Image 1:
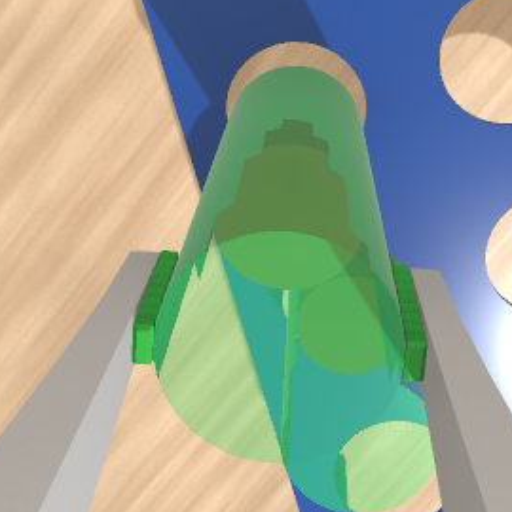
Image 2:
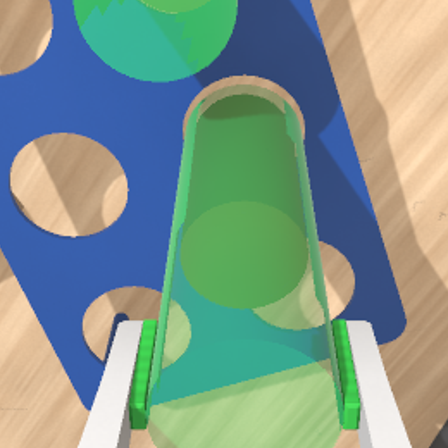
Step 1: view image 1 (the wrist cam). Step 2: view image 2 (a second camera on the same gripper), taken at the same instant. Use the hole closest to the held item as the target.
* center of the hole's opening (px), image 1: [296, 110]
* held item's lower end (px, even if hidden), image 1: [295, 130]
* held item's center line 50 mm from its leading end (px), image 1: [288, 216]
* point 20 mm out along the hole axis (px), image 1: [294, 140]
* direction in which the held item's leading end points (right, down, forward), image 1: [0.01, -0.20, 0.98]
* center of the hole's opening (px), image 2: [243, 133]
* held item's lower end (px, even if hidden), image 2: [243, 137]
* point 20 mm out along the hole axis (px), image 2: [243, 168]
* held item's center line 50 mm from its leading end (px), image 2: [244, 254]
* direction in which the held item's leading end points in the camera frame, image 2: [0.00, -0.46, 0.89]
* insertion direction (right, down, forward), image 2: [0.00, -0.42, 0.91]
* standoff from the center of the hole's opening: 0.7 cm
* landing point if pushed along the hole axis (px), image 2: [243, 126]
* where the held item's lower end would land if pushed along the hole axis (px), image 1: [295, 120]
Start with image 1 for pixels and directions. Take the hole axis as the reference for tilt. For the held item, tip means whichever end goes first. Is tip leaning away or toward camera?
away
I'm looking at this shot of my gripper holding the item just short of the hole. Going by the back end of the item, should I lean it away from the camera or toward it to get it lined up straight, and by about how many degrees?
Away from the camera, 3°
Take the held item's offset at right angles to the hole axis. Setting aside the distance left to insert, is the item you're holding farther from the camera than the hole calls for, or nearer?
Farther
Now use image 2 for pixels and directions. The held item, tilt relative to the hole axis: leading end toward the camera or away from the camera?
toward
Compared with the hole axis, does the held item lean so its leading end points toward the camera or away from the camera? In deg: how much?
toward, 3°
